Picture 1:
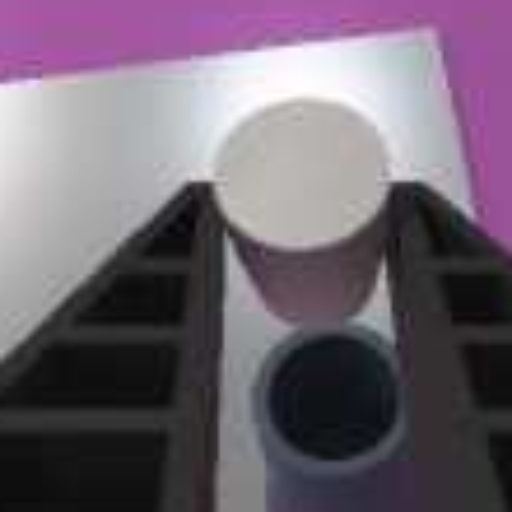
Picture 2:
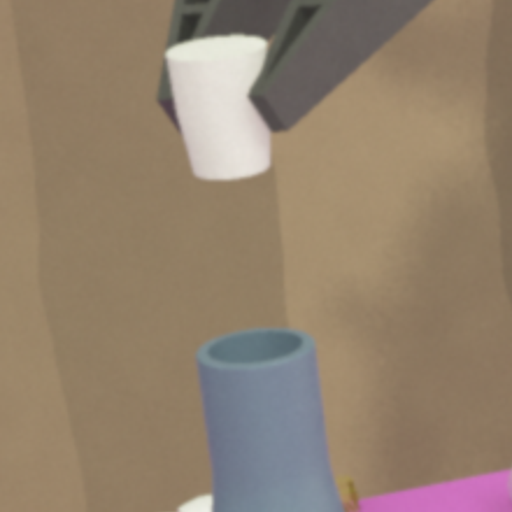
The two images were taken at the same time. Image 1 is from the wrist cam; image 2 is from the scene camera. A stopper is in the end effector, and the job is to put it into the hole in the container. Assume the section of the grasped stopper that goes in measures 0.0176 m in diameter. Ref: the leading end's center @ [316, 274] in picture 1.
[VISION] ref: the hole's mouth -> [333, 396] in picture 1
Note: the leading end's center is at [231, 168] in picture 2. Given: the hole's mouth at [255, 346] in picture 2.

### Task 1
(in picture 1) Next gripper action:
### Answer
It's lined up and straight, so guide it straight in.
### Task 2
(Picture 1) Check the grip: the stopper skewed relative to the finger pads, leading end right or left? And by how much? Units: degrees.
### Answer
right, 6 degrees
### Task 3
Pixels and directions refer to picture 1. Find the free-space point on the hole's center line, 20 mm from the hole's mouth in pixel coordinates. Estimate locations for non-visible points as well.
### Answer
[324, 333]
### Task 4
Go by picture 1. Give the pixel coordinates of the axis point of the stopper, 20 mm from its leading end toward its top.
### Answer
[303, 185]
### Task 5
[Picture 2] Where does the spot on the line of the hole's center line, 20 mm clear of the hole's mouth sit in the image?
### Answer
[242, 248]
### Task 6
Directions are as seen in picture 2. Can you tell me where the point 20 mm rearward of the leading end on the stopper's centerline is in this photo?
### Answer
[218, 64]
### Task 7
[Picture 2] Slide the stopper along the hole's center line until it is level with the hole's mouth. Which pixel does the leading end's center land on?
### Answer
[255, 346]
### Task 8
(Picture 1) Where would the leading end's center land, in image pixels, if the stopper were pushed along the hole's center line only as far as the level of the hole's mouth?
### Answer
[333, 396]
